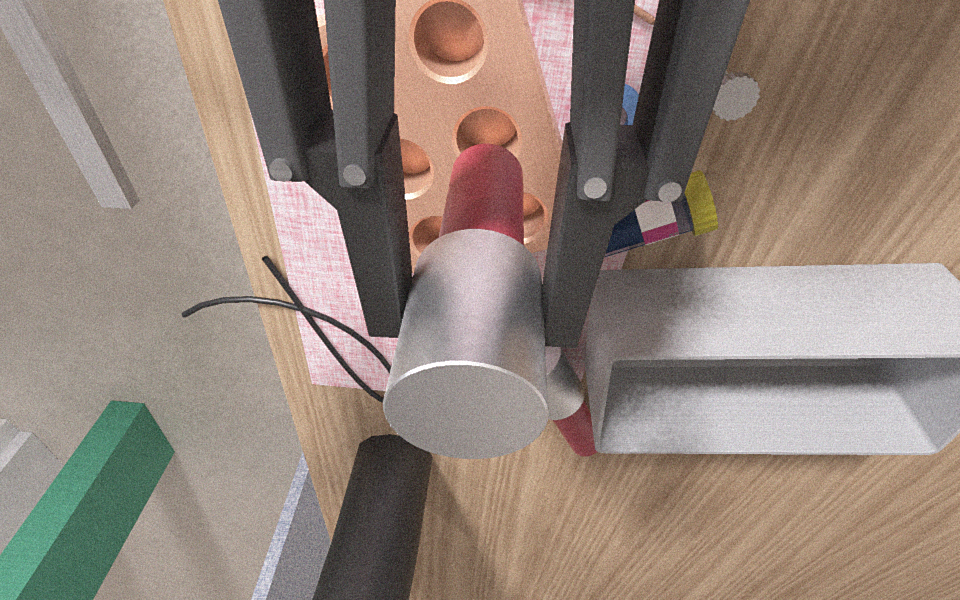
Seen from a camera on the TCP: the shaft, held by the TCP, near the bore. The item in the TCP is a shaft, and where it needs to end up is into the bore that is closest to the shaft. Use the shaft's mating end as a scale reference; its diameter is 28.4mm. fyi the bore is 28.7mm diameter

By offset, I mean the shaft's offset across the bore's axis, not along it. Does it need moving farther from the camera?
Yes.
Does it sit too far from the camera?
No.
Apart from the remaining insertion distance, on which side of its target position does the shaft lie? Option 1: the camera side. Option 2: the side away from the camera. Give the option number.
1
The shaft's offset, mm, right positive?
2 mm
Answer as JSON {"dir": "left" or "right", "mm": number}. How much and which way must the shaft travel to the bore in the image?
{"dir": "left", "mm": 2}
